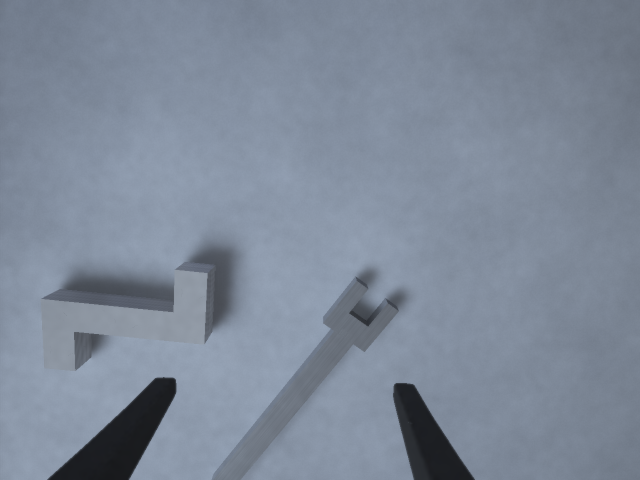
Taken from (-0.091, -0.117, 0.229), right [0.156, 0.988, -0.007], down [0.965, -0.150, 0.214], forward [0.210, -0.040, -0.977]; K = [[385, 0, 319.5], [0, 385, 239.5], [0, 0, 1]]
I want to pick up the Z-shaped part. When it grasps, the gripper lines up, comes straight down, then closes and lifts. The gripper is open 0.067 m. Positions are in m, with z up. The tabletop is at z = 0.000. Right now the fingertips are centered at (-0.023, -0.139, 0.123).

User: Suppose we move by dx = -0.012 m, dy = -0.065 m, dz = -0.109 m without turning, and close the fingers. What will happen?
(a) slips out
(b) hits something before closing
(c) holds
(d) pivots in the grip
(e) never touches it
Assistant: c

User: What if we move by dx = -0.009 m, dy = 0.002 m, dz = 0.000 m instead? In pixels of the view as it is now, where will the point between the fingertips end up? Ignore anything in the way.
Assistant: (285, 361)

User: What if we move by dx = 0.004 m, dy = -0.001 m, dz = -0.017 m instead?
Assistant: (289, 369)

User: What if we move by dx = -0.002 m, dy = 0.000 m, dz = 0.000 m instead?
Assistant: (283, 383)

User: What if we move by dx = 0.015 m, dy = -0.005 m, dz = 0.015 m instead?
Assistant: (271, 470)

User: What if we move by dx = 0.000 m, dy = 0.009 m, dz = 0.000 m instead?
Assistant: (312, 384)
